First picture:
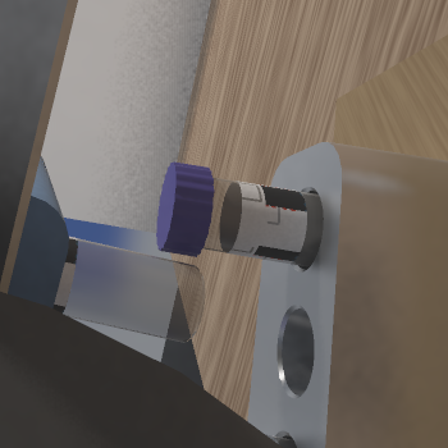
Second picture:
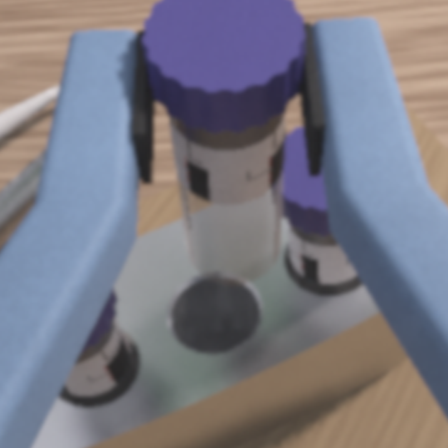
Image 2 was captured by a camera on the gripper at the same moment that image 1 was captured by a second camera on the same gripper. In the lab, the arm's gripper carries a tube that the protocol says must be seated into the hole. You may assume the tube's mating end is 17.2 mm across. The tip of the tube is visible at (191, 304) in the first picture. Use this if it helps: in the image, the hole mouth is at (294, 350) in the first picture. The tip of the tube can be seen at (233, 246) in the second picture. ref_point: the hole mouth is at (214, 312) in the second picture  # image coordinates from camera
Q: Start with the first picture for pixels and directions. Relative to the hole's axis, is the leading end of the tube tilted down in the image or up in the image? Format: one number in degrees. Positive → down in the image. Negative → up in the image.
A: 2.4
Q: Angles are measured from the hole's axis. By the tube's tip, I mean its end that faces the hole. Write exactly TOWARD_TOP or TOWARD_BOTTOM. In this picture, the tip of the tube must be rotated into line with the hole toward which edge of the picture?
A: TOWARD_TOP
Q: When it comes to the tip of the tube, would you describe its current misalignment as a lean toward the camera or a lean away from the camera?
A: Away
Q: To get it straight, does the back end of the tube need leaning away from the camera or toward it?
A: Away from the camera
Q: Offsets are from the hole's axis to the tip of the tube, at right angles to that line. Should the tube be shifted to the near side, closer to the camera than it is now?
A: No
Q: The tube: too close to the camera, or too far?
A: Too close
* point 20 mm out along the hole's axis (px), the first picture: (205, 334)
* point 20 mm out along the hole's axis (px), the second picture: (200, 262)
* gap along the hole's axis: 24.6 mm
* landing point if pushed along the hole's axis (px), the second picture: (247, 309)
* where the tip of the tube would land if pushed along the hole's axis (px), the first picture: (301, 323)
